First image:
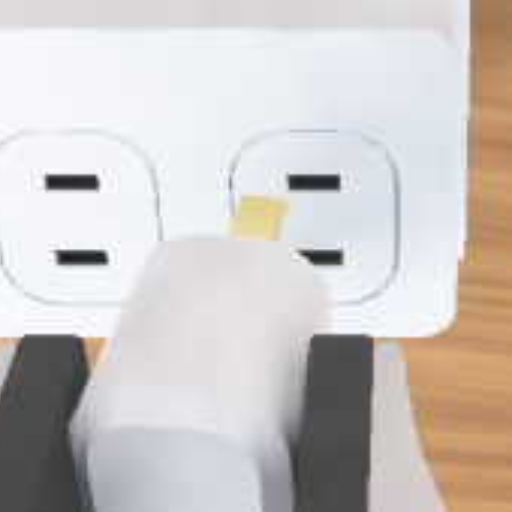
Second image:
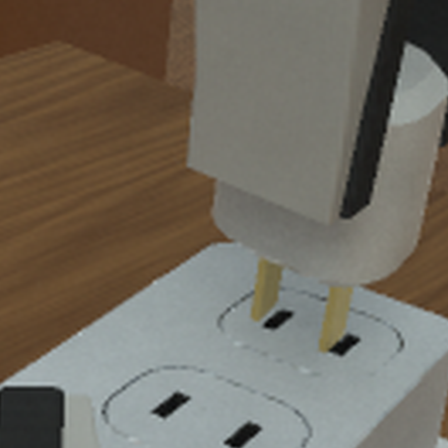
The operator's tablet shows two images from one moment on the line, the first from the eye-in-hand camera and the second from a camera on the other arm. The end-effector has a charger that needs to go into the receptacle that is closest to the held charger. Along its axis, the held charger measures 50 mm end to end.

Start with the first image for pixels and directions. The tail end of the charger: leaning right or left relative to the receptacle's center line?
left
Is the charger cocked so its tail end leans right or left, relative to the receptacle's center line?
left
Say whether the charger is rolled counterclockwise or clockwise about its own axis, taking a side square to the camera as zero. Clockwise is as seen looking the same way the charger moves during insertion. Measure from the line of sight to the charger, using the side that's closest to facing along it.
counterclockwise
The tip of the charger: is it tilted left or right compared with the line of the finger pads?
right
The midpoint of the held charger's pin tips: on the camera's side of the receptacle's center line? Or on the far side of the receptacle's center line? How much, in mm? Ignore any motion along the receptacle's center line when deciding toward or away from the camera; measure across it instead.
far side, 1.1 mm
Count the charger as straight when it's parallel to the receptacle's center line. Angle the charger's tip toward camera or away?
away
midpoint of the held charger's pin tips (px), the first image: x=267, y=235
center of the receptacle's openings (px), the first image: x=315, y=221
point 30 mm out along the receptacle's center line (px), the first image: x=300, y=349
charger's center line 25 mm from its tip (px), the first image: x=228, y=355
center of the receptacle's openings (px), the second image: x=311, y=332
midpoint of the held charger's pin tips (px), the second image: x=296, y=328
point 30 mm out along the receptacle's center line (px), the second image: x=336, y=167
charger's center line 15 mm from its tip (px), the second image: x=310, y=252
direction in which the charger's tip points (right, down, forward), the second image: [-0.08, 0.84, 0.53]
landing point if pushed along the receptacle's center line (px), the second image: x=293, y=347
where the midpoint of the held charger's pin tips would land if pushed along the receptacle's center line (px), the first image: x=270, y=221
